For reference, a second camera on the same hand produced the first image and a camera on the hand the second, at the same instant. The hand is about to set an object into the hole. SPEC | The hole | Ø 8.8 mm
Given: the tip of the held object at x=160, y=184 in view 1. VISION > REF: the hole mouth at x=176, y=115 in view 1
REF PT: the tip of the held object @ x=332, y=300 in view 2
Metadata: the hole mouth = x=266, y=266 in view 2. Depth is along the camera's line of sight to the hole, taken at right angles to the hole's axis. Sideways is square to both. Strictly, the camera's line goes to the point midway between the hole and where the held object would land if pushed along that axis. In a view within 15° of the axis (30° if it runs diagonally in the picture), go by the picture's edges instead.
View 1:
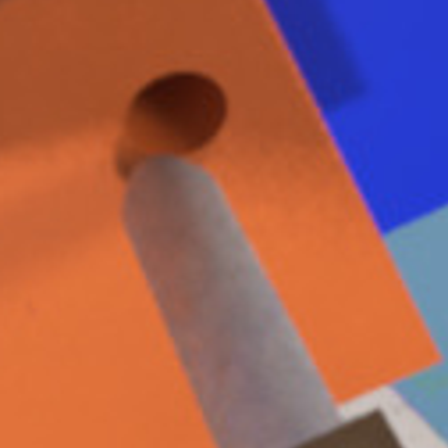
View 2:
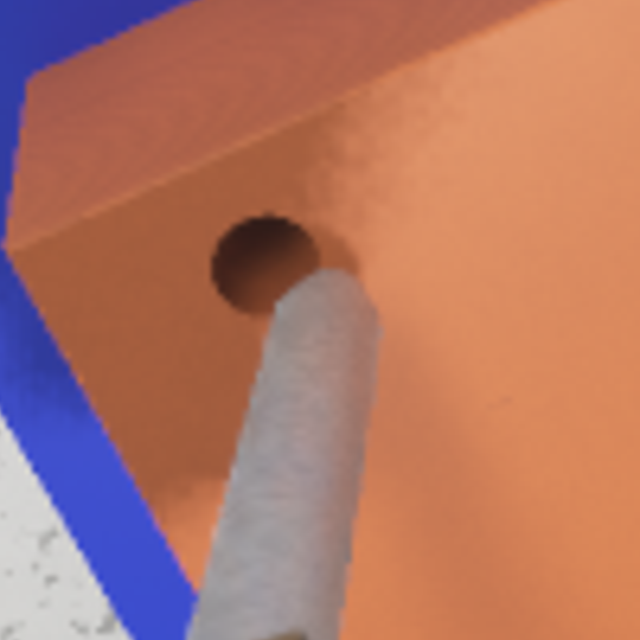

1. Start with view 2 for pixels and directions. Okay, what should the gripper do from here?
Tilt the object's back end 11° to the right, pivoting on its tip. Move the object 4.6 mm to the left and 2.8 mm nearer to the camera. Then slide it straight in.
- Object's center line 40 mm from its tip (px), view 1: x=267, y=411
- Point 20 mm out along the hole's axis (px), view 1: x=230, y=251
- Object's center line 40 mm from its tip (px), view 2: x=273, y=594
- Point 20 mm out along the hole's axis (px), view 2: x=286, y=382
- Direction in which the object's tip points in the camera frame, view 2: [0.13, -0.35, 0.93]
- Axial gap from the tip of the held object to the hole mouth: 2.8 mm
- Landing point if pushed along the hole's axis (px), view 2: x=329, y=285
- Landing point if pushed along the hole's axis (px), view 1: x=153, y=166
